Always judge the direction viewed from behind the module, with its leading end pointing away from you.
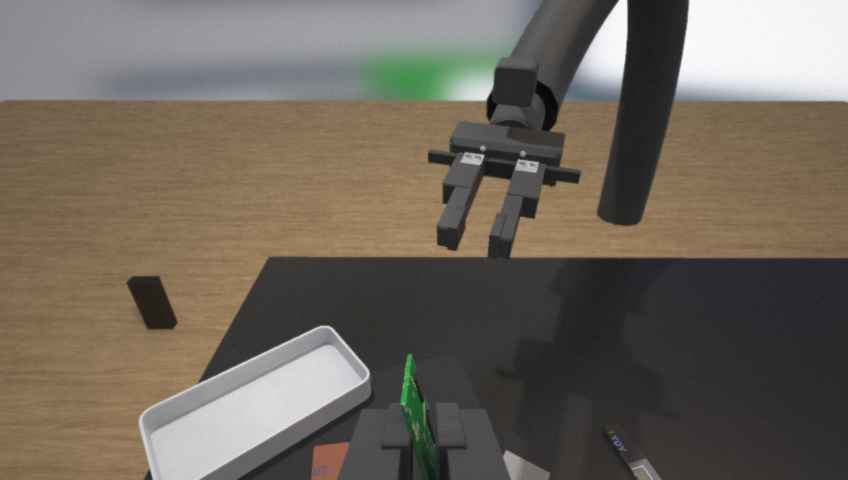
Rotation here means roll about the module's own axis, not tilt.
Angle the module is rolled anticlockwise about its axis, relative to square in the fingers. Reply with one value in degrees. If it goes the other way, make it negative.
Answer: 17
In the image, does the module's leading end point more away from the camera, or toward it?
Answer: Away
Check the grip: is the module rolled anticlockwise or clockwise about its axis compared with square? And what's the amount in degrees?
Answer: 17° anticlockwise
